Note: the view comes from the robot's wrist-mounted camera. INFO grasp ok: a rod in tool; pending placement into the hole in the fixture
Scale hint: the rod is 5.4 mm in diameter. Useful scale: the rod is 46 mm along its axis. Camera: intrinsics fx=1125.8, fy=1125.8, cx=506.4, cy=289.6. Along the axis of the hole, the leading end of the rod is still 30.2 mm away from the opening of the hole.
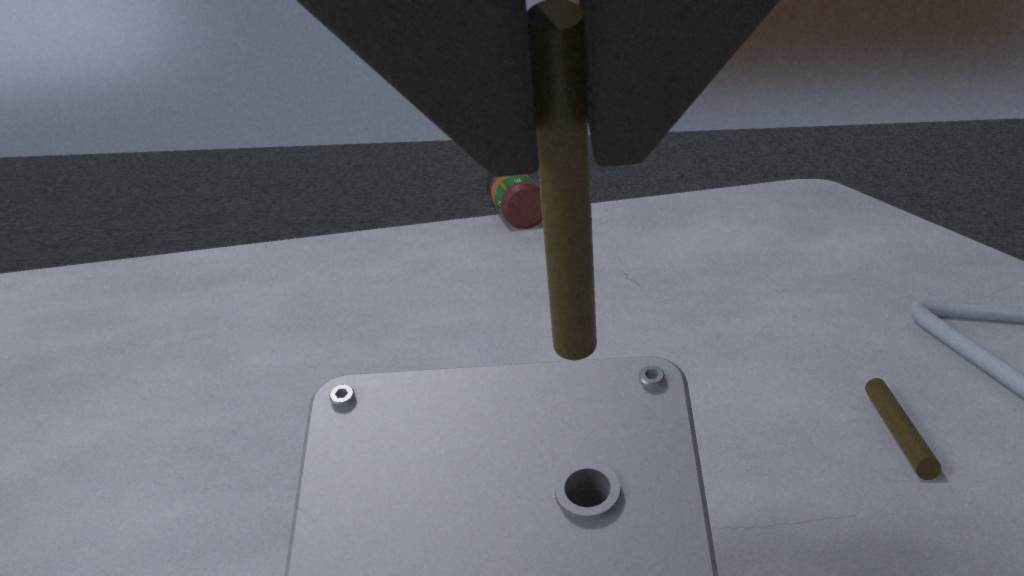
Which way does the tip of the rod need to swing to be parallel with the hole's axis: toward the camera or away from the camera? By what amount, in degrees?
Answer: 0 degrees
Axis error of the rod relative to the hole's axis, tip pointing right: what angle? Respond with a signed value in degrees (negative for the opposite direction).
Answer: 0
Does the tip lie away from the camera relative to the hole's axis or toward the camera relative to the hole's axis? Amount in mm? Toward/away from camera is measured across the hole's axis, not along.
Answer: Away, 0.5 mm
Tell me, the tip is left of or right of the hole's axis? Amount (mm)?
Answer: Left, 0.5 mm
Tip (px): (574, 343)
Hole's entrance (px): (587, 487)
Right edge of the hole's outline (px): (610, 486)
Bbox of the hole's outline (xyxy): [564, 468, 610, 507]
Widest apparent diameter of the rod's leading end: 44 px
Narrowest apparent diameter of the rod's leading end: 33 px
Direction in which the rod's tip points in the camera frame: [0.08, 0.70, 0.71]
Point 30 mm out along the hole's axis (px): (579, 347)
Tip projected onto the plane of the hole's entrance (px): (583, 484)
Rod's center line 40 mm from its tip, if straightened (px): (557, 72)
